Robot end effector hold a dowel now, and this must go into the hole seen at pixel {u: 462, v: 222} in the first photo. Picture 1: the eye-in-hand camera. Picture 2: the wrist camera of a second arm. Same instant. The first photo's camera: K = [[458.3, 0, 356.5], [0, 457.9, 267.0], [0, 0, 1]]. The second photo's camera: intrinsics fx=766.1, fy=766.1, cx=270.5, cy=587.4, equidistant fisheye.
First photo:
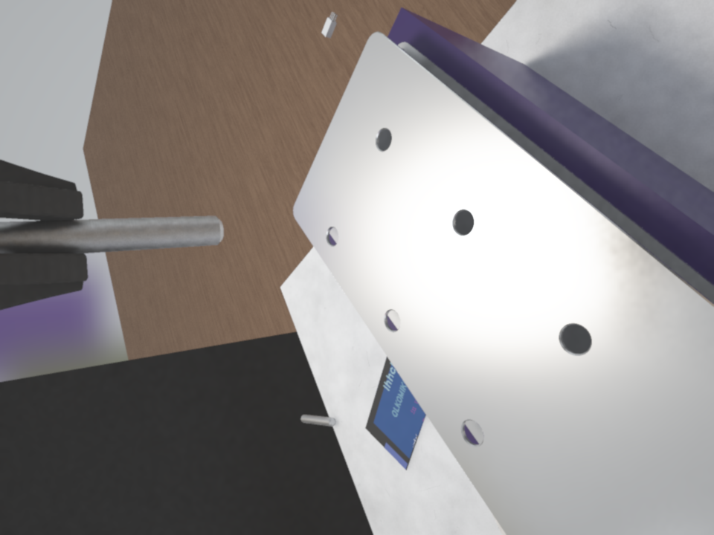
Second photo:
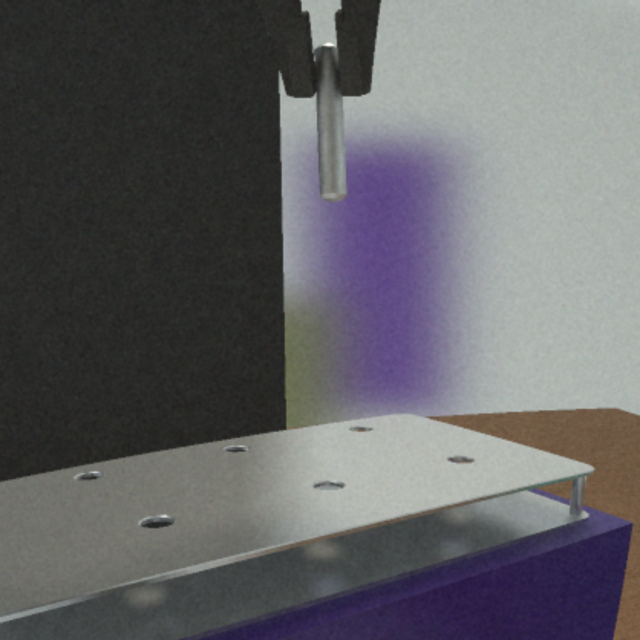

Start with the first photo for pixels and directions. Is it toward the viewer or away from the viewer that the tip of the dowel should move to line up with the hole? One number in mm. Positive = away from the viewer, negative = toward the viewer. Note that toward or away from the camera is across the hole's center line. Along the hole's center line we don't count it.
-21.4
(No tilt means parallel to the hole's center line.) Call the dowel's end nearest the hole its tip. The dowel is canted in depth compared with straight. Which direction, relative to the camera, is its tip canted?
Toward the camera
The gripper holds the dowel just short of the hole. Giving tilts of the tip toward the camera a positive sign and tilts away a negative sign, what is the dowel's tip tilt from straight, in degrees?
+7°
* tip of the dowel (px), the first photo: [220, 230]
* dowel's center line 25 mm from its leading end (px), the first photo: [127, 234]
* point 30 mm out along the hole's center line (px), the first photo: [410, 221]
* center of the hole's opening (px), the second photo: [328, 485]
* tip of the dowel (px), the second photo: [333, 199]
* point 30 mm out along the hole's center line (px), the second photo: [328, 391]
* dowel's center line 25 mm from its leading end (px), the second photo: [330, 128]
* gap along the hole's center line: 90.2 mm
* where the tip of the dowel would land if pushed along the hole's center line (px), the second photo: [334, 467]
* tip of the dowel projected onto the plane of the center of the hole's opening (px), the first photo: [421, 230]
